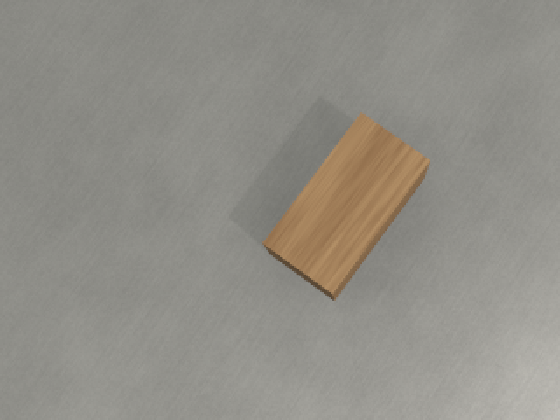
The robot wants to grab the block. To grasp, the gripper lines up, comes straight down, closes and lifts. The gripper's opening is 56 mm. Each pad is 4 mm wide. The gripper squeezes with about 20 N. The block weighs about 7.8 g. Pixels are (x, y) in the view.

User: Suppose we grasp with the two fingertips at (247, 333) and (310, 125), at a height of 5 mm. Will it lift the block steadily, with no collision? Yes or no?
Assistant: No
